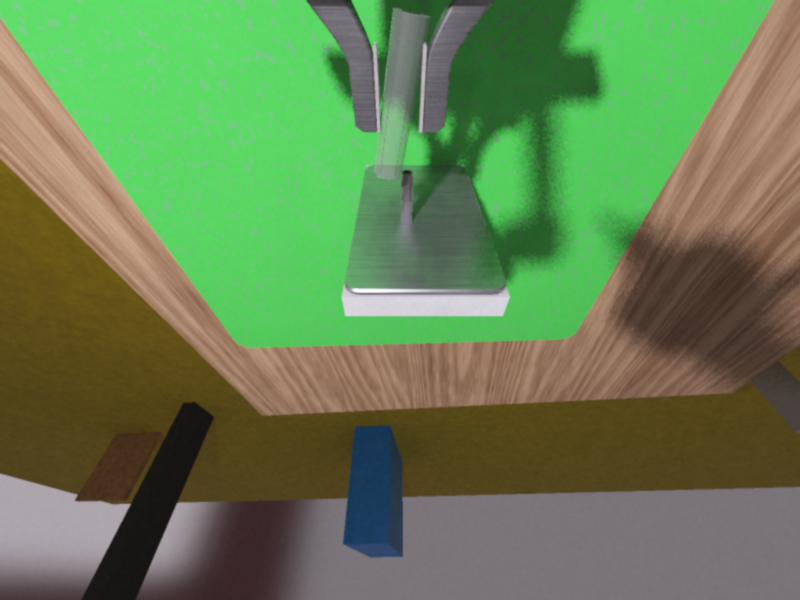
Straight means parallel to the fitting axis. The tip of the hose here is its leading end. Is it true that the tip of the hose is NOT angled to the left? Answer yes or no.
no
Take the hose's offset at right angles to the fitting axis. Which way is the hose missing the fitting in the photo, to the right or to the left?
It's missing it to the left.
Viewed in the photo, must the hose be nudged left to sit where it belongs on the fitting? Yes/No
No
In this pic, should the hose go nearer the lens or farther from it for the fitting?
Farther
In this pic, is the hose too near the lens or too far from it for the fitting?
Too near
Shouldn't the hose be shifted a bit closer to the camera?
No
